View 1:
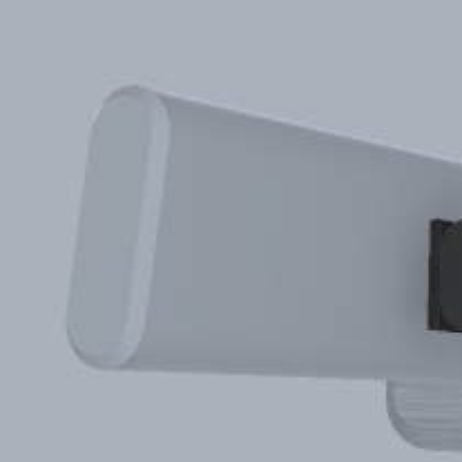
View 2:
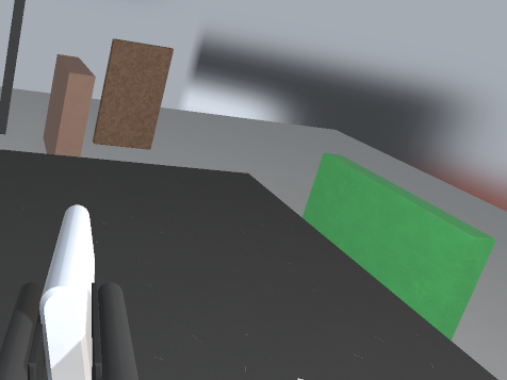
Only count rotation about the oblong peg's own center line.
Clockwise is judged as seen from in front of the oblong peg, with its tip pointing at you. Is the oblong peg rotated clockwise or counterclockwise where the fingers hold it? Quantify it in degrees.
Clockwise, 7 degrees
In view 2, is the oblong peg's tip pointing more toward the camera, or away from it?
Away
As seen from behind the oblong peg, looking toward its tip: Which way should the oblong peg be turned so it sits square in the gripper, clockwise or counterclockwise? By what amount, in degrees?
Clockwise, 7 degrees
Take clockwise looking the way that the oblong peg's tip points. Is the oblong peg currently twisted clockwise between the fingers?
No
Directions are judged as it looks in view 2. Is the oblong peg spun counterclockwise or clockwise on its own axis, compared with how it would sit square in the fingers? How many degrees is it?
Counterclockwise, 7 degrees
